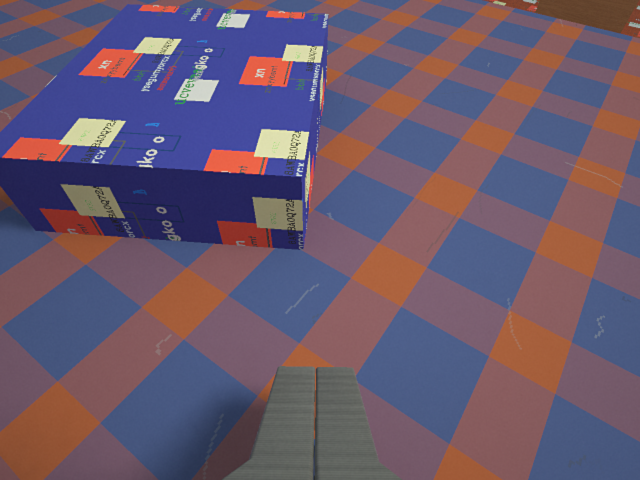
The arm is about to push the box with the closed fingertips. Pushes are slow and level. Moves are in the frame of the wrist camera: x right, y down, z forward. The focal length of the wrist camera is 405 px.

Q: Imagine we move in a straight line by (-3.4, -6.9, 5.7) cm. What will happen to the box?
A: It slides along with almost no turn.
